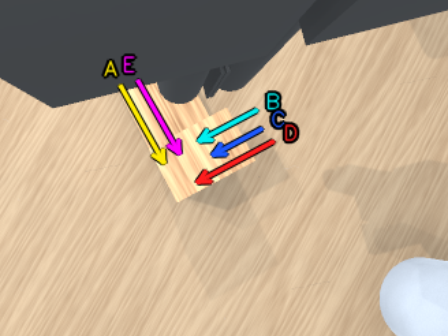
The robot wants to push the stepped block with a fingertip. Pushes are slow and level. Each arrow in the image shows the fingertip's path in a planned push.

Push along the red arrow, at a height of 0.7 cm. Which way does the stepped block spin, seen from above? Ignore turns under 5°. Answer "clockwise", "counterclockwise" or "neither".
clockwise
